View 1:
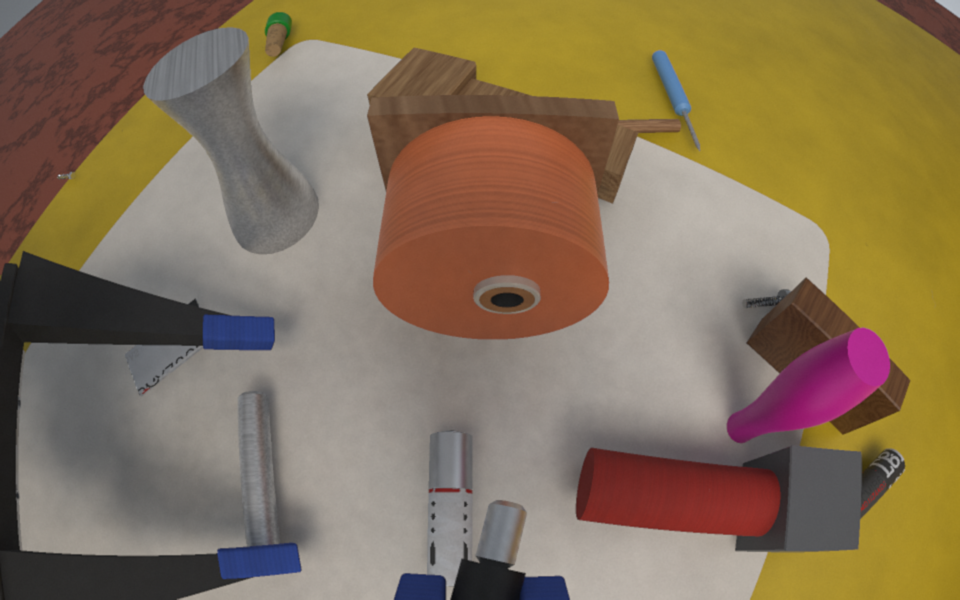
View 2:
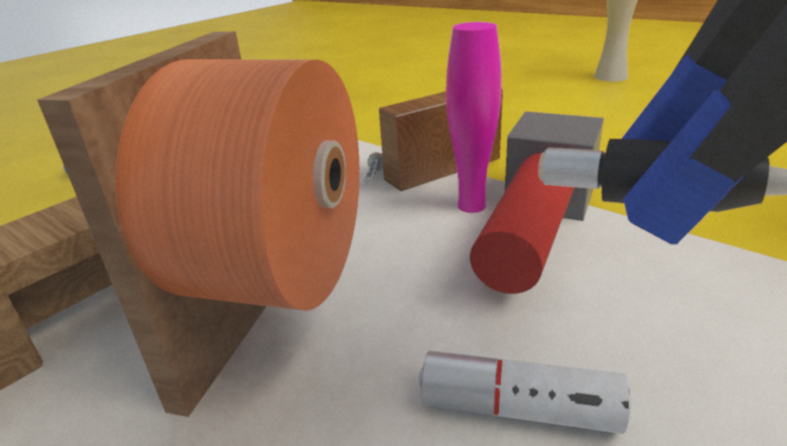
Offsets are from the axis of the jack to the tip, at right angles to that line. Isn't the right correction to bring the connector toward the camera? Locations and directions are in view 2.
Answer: No

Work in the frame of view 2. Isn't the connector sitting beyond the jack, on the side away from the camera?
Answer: No

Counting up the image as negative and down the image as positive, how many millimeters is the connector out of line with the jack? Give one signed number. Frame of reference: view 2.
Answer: -4.7 mm

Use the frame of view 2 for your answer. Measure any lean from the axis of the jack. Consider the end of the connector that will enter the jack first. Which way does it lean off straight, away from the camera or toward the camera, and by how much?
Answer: Away from the camera, 13.7°
